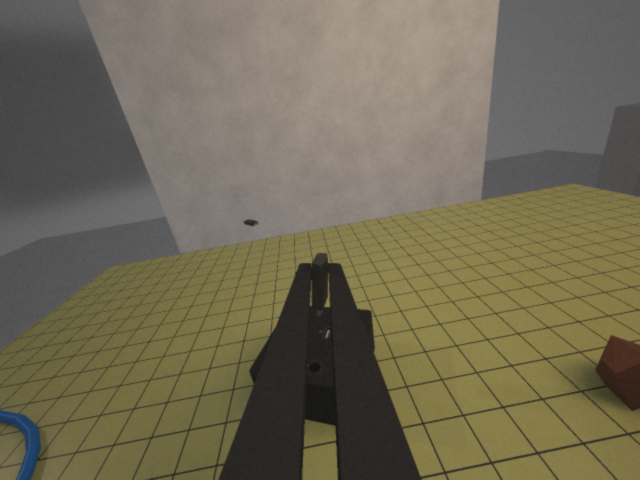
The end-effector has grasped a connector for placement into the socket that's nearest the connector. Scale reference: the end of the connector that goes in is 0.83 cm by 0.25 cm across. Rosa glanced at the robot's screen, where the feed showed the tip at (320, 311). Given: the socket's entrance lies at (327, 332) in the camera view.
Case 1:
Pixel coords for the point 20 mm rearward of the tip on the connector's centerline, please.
(320, 284)
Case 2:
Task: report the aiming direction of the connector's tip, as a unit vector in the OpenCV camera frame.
[0.00, 0.89, 0.45]
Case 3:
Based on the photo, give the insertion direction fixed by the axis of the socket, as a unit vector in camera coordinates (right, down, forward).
[0.15, 0.91, 0.40]
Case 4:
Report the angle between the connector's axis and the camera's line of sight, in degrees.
48
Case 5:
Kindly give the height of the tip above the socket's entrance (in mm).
22
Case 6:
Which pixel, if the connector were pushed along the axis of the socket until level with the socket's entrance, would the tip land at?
(325, 339)
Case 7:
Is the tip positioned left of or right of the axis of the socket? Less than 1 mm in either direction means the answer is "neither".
Left
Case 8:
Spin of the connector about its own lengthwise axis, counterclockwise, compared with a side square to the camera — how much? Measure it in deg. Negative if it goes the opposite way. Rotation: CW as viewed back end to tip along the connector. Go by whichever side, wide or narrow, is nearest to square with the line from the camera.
-15
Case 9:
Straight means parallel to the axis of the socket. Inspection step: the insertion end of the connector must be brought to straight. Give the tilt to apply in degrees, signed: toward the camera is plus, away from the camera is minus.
4°
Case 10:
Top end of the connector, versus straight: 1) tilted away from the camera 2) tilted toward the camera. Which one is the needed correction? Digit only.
1
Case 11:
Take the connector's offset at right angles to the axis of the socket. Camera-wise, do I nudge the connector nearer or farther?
farther
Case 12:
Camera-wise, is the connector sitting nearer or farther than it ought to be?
nearer
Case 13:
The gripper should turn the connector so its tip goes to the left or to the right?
So the tip goes to the right.
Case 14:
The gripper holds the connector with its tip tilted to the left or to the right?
The tip is tilted to the left.
